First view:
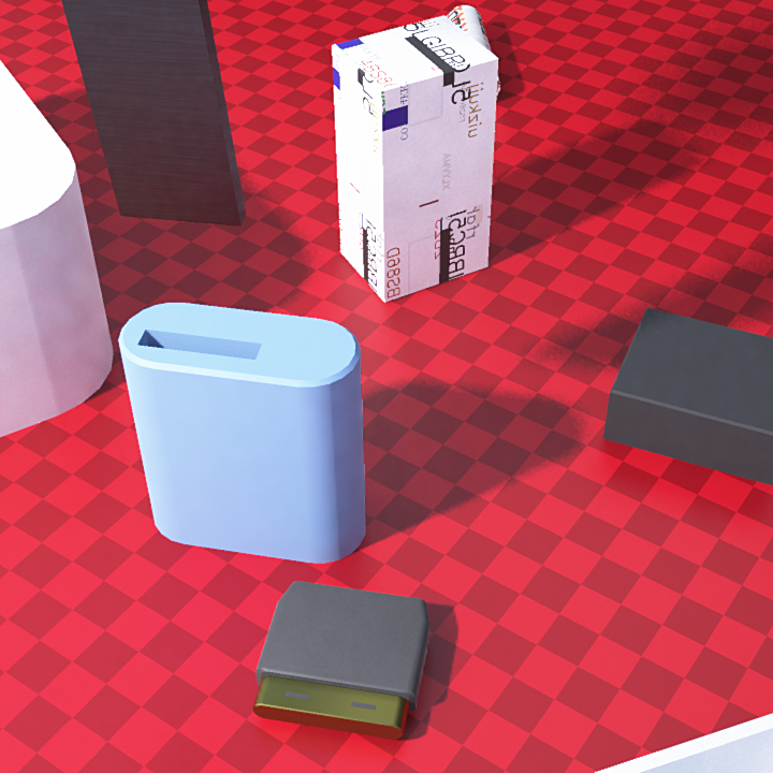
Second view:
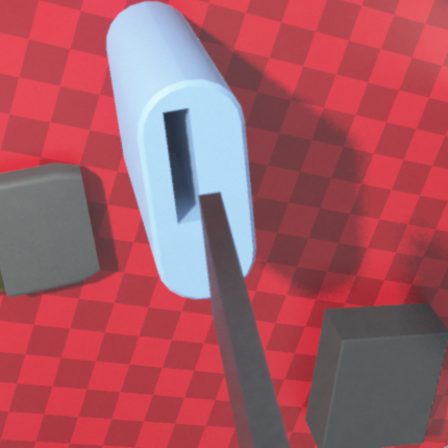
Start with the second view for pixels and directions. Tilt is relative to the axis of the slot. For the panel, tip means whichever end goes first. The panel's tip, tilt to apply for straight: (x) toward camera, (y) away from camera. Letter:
x

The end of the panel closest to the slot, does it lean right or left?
It leans right.
